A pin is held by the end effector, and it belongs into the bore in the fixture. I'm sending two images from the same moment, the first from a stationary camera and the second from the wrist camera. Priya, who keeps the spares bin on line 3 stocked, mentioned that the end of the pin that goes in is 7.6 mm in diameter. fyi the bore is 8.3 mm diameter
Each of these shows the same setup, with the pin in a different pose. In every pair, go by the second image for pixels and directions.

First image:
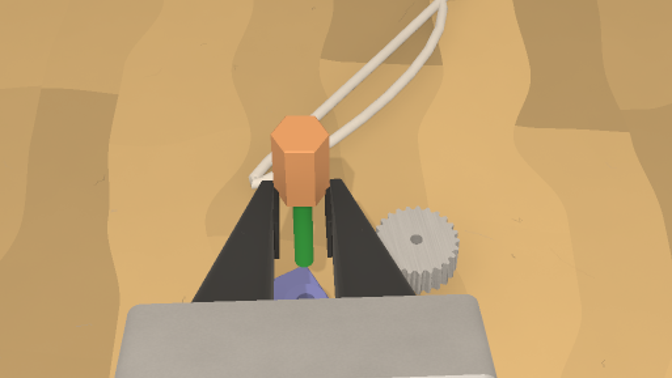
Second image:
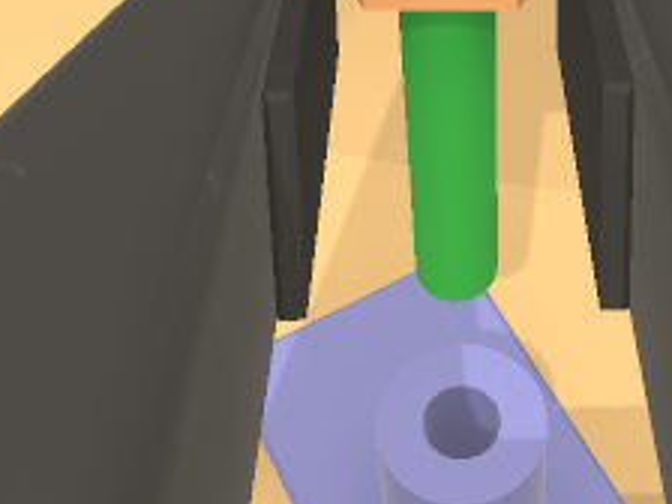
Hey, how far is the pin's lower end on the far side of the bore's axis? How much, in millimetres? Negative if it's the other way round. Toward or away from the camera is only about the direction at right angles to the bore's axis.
0.0

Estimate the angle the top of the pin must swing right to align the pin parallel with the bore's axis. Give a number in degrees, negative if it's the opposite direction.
0

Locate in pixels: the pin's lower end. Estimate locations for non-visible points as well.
(456, 266)

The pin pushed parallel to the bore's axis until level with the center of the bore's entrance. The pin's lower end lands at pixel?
(460, 421)

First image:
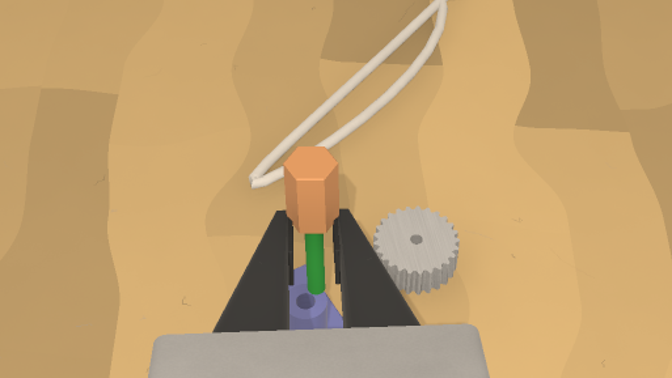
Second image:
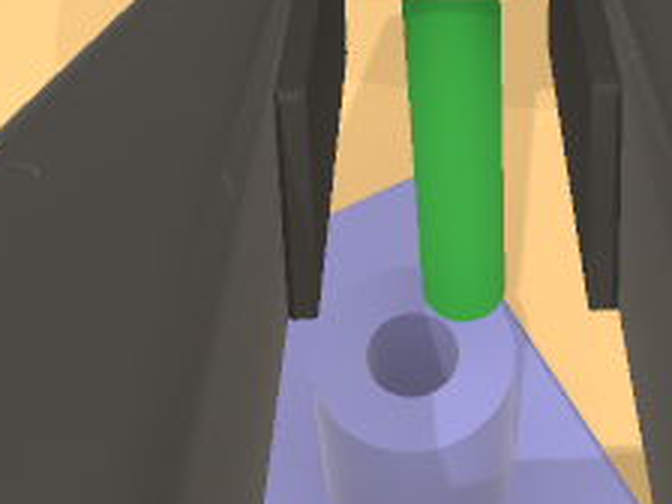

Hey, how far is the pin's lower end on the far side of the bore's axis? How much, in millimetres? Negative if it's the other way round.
6.2

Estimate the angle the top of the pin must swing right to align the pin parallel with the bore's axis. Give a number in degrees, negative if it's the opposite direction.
1

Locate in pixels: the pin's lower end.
(463, 286)

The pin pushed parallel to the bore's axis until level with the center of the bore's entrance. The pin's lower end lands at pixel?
(463, 290)

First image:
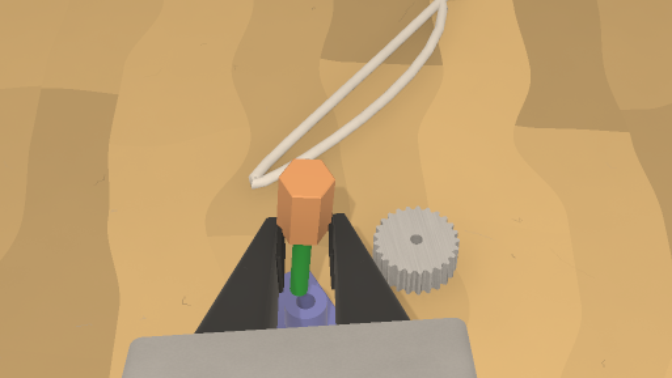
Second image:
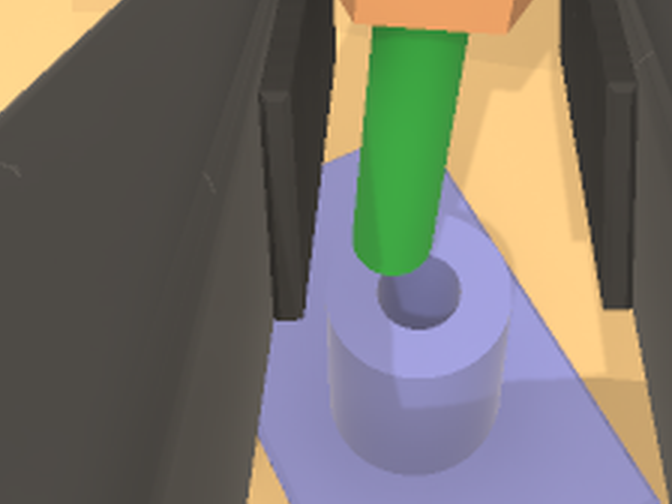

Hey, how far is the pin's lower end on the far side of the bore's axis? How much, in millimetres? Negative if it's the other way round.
0.7

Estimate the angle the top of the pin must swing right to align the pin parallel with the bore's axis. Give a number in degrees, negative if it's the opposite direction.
-3

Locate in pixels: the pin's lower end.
(392, 238)

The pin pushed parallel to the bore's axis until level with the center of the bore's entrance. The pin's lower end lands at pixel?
(391, 284)

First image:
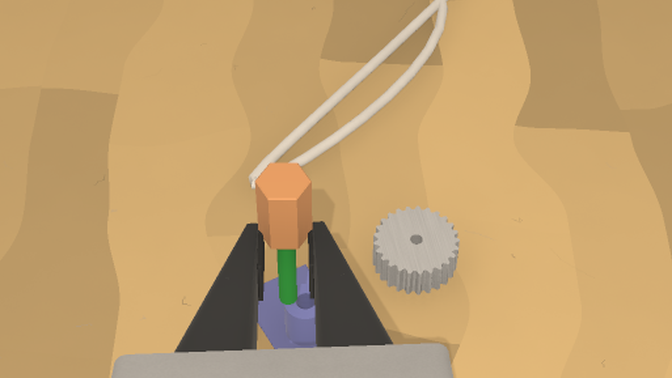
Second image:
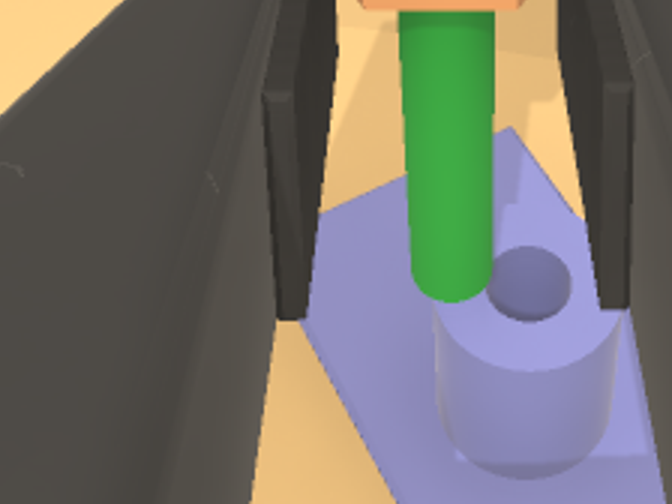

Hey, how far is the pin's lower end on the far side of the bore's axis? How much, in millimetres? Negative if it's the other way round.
-0.6

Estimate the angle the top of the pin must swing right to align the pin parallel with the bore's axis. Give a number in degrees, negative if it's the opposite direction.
0

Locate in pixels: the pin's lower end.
(451, 266)

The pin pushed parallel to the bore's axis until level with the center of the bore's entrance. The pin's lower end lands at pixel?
(452, 288)
